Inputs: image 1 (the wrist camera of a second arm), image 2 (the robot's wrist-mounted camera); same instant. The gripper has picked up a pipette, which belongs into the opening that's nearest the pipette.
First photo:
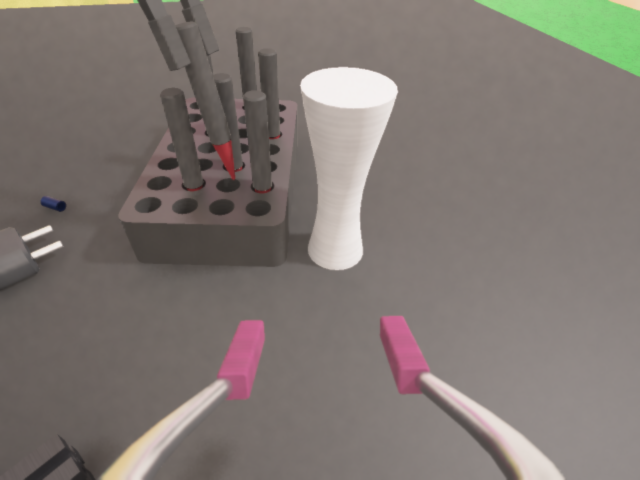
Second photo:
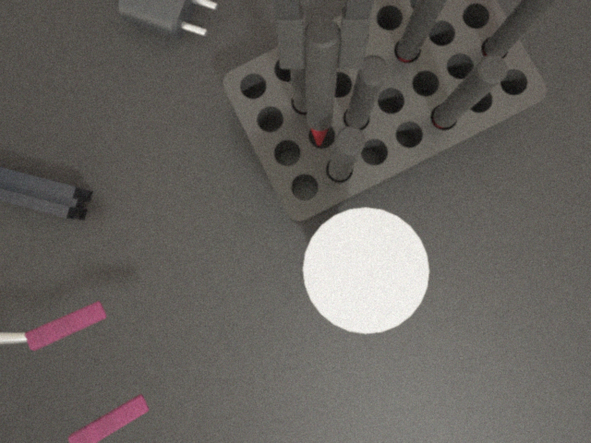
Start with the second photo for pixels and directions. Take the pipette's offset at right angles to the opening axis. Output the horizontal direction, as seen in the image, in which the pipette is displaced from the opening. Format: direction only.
left
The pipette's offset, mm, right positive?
-1.1 mm
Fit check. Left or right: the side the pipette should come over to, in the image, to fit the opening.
Right
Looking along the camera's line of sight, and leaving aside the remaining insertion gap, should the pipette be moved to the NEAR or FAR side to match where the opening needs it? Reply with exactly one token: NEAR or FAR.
FAR
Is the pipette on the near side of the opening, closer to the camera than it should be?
Yes
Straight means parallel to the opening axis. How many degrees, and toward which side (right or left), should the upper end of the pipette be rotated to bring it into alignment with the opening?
2° to the right
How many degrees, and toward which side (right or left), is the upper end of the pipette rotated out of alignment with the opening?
2° to the left
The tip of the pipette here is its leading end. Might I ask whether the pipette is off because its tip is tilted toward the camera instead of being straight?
Yes
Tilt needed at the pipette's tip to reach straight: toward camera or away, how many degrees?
Away, 10°
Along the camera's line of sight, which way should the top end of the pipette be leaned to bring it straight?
Toward the camera
